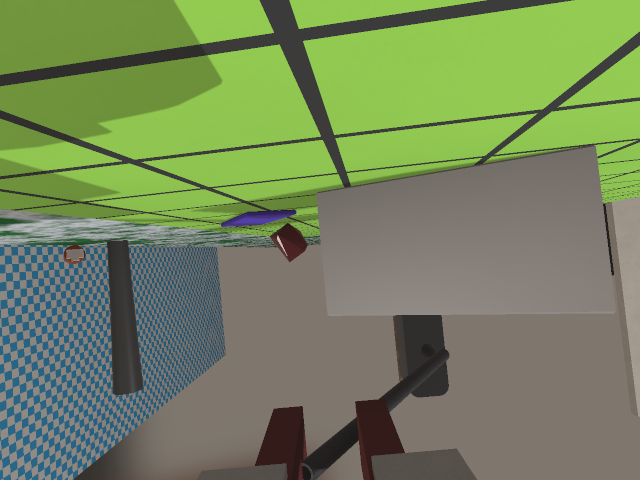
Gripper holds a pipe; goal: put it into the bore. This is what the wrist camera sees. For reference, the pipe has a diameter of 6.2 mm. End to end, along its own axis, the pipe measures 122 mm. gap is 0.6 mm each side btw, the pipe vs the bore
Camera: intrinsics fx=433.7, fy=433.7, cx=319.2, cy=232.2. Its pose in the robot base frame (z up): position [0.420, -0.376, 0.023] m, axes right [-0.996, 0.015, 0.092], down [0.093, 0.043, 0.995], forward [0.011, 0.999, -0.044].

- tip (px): (443, 354)
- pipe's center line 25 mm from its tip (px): (426, 369)
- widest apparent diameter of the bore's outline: 14 px
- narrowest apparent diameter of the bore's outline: 13 px
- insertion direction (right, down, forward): [0.02, 0.04, 1.00]
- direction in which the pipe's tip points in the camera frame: [0.56, -0.05, 0.83]
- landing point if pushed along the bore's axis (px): (436, 348)
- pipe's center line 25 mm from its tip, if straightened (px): (458, 367)

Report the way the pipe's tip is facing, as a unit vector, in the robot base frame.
[-0.55, 0.83, -0.03]

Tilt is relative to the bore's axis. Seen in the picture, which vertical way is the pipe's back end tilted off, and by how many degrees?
Down, 4.8°

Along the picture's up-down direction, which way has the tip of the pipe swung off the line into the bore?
Upward

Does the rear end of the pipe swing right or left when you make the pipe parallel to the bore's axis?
right

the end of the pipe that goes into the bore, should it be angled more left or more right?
left

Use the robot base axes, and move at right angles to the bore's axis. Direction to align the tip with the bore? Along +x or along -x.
+x

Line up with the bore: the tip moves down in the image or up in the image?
down

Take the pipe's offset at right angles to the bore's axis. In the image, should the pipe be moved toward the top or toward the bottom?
Bottom

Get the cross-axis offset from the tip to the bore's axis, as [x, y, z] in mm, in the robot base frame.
[5.0, 0.0, 0.6]
